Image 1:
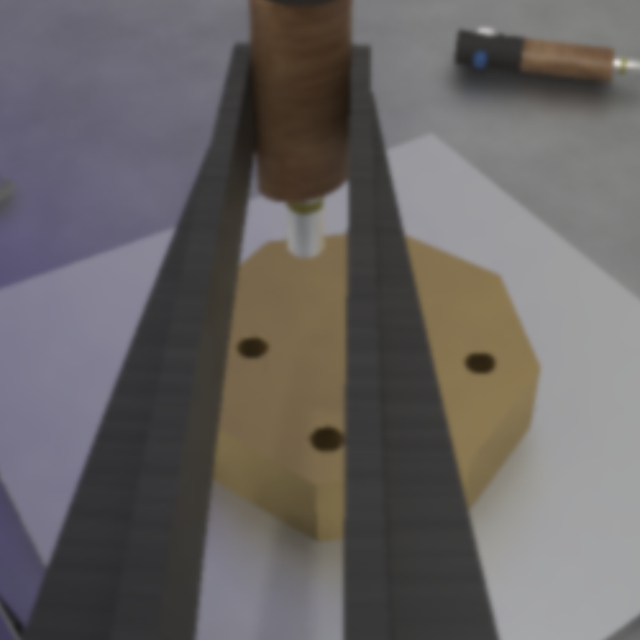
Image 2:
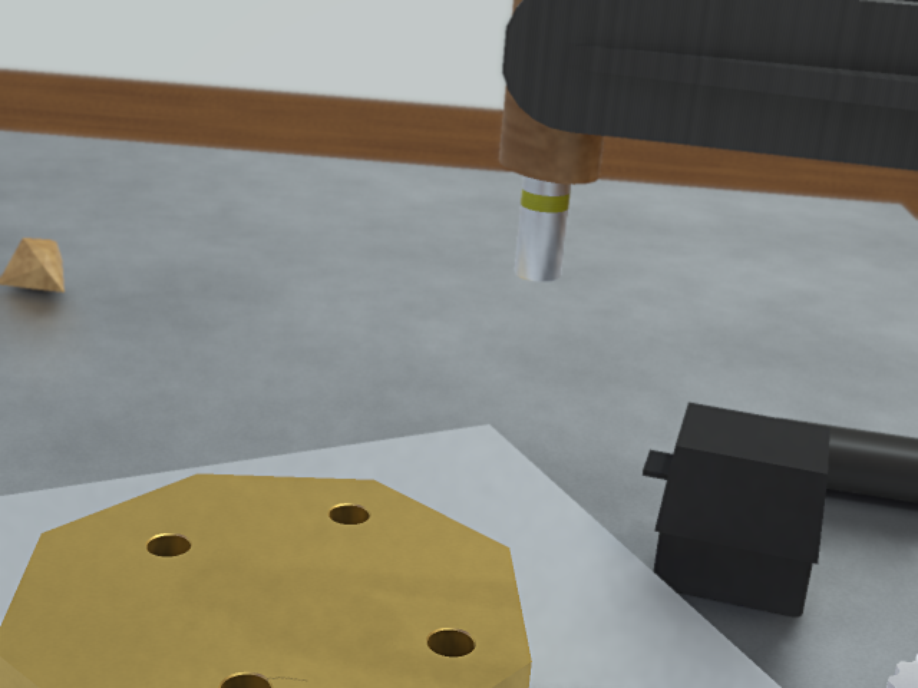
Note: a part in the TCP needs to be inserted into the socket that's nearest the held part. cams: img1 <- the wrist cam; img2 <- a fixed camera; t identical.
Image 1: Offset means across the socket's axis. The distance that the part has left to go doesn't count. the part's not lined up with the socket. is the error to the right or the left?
to the left
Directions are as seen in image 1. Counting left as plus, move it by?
-3 mm
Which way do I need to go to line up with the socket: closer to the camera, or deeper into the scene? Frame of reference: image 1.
Deeper into the scene.
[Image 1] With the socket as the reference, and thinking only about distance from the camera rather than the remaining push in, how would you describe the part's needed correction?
Further from the camera
